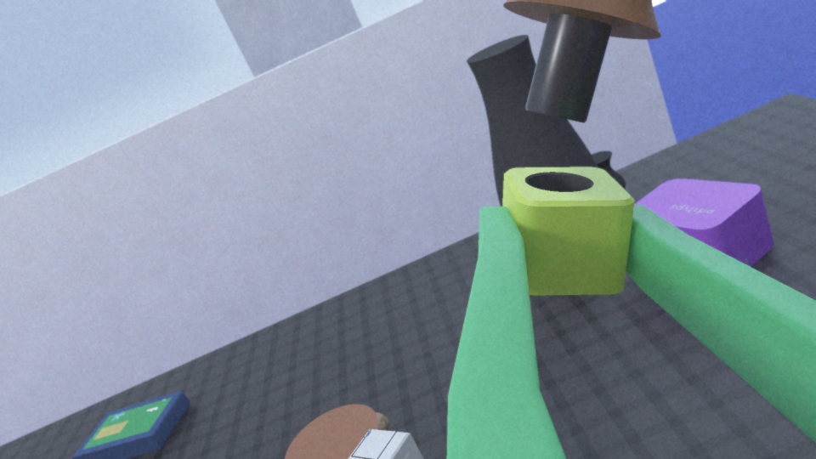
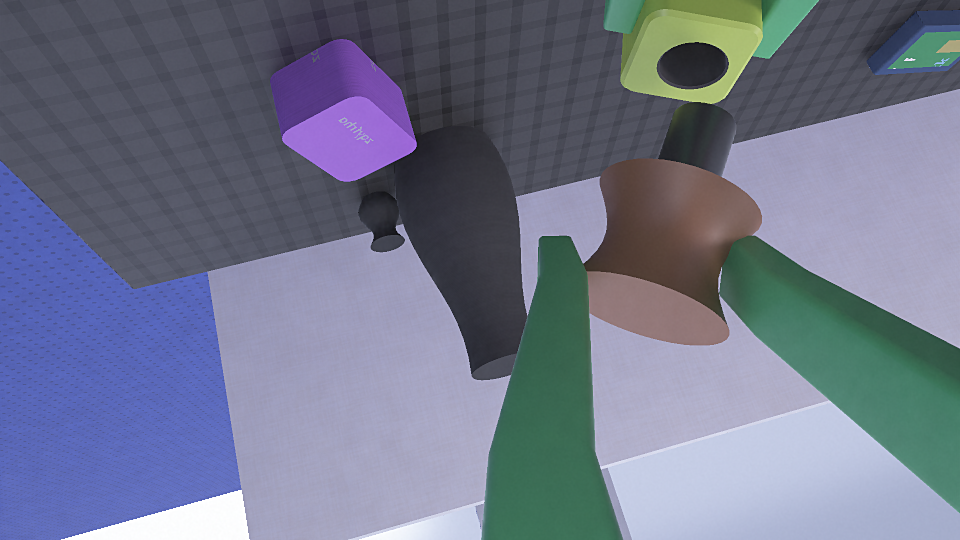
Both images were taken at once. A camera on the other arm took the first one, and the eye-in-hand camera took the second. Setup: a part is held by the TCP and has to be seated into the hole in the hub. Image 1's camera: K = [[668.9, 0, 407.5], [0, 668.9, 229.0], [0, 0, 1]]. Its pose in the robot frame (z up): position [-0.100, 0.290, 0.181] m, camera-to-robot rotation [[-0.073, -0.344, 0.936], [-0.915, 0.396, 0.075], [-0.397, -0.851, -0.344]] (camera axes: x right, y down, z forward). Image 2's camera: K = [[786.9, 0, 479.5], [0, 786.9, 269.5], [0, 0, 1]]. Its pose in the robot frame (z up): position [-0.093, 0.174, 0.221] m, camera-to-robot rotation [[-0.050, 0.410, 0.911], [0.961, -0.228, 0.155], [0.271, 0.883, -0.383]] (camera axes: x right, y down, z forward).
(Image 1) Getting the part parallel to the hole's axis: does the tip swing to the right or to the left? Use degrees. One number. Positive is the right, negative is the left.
+10.3
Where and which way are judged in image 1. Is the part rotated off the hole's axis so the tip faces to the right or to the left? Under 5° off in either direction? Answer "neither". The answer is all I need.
Left
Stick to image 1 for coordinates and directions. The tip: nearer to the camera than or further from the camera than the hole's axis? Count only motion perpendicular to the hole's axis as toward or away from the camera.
Nearer
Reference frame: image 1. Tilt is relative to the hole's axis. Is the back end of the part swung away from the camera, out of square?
Yes
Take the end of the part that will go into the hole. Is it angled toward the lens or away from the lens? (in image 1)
Toward the lens
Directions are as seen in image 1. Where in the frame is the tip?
(555,116)
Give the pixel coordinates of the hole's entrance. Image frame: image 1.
(558,181)
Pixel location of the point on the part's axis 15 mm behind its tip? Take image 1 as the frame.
(572,52)
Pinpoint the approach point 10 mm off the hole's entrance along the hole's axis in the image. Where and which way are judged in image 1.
(562,142)
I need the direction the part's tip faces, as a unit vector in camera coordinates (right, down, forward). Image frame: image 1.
[-0.21, 0.95, 0.21]
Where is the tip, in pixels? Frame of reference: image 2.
(705,120)
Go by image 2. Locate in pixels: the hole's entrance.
(692,66)
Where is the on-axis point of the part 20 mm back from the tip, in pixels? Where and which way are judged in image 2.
(680,195)
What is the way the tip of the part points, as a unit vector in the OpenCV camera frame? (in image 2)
[0.36, -0.89, 0.29]
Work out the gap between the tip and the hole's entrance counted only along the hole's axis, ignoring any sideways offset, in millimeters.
16.6
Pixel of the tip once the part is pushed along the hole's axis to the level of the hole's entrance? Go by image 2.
(705,63)
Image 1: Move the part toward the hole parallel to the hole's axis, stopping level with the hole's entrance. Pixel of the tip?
(550,183)
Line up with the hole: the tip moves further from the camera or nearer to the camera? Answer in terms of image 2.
Further
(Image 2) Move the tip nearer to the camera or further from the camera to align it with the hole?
Further
